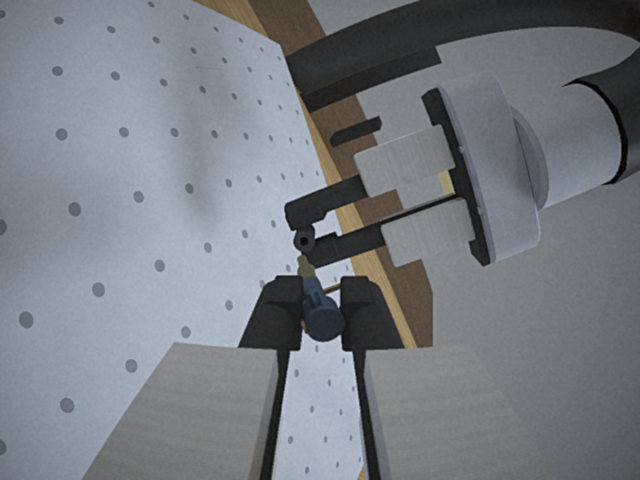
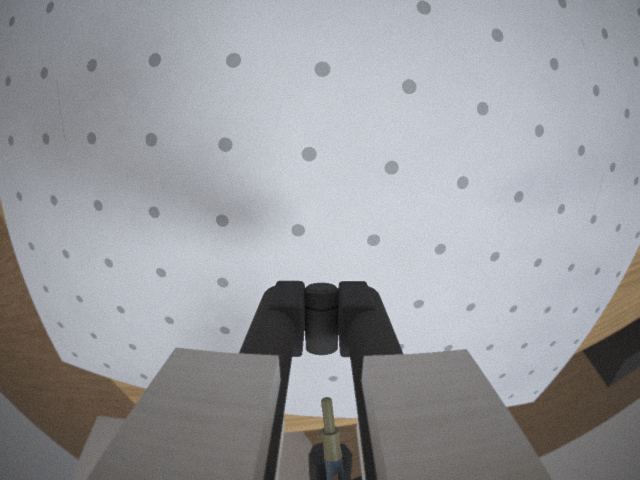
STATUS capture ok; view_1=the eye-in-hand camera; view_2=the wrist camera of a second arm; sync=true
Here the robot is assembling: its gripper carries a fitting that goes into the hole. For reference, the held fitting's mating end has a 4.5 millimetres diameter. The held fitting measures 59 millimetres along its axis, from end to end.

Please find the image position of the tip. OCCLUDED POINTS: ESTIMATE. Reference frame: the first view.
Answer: (301, 258)
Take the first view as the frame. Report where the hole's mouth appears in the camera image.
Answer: (303, 241)
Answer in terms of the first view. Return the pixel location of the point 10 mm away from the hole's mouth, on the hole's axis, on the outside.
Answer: (302, 246)
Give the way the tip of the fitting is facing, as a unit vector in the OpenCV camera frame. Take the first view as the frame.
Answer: [-0.18, -0.29, 0.94]
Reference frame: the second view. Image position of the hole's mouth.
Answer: (321, 347)
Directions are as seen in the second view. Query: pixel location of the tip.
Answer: (326, 399)
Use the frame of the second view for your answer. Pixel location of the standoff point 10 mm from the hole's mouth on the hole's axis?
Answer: (321, 370)
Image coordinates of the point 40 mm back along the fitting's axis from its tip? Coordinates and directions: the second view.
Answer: (334, 472)
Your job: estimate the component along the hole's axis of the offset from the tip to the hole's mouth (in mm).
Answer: 24.0 mm
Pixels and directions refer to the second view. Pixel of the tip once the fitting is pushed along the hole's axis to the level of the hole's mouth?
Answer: (326, 347)
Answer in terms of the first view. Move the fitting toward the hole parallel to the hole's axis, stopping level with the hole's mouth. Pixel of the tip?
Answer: (304, 244)
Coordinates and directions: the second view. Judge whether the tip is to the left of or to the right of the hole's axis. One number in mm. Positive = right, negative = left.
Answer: +1.7
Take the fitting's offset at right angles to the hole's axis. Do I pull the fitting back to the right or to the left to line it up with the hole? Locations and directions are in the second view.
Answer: left
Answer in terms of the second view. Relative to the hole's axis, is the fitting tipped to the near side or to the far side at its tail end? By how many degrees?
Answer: near side, 9°
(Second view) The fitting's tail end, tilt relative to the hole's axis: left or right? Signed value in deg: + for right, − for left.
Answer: +5
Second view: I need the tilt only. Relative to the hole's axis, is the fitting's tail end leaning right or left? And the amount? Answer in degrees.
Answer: right, 5°
